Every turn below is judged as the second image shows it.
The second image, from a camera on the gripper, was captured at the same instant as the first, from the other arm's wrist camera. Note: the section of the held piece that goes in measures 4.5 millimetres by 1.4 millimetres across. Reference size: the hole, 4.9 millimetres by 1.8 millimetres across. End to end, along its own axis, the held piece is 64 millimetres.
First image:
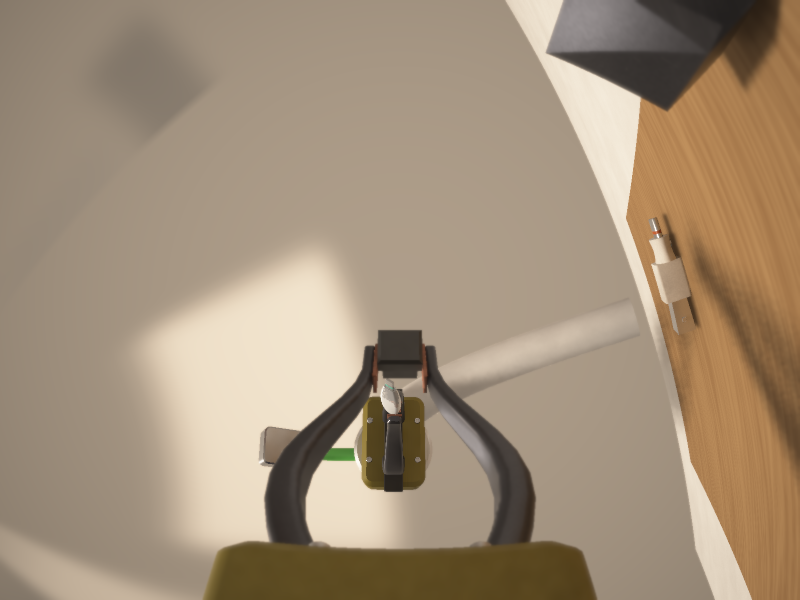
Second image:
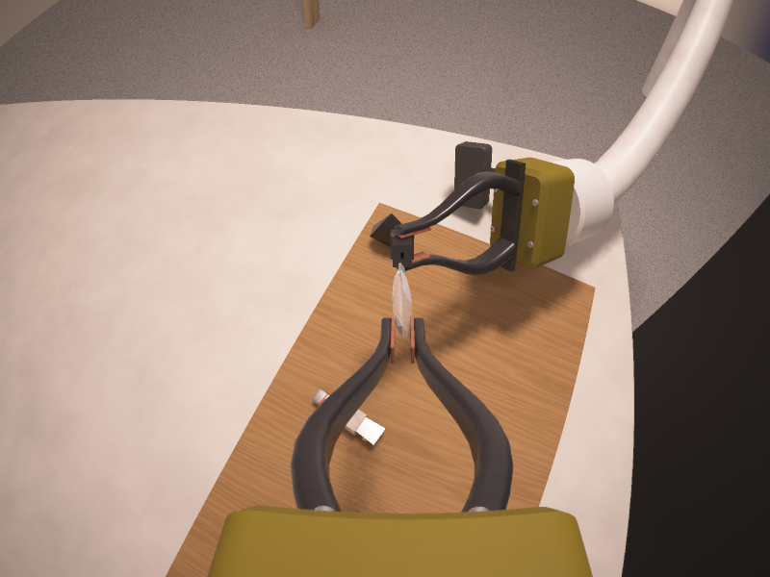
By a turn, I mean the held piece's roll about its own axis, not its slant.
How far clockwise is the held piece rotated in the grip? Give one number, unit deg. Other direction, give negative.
-32
